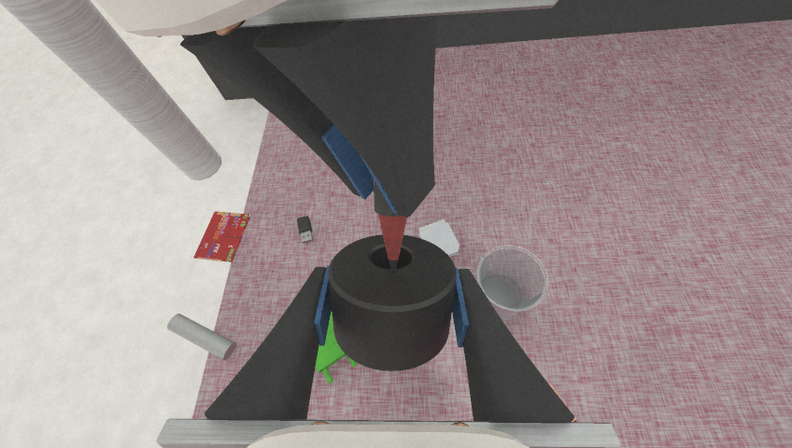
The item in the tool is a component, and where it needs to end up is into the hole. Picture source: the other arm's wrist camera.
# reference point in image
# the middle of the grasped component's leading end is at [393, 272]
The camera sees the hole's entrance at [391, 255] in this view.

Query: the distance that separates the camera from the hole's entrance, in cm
14.0 cm

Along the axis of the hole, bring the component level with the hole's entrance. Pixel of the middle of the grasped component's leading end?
[393, 273]

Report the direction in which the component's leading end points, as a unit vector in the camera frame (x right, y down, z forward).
[0.00, 0.91, 0.42]

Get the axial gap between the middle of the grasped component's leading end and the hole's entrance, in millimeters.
0.5 mm

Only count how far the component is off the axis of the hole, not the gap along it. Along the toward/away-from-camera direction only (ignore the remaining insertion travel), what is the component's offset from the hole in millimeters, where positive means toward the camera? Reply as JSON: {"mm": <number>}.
{"mm": 12.8}

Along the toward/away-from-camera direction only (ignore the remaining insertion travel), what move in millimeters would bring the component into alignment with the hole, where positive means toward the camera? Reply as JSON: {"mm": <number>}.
{"mm": -12.8}

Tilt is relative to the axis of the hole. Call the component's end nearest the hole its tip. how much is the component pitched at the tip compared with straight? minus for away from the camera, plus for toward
+3°

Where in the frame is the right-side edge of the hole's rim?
[412, 255]

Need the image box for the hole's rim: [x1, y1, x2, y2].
[370, 244, 412, 267]

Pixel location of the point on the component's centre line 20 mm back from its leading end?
[393, 226]
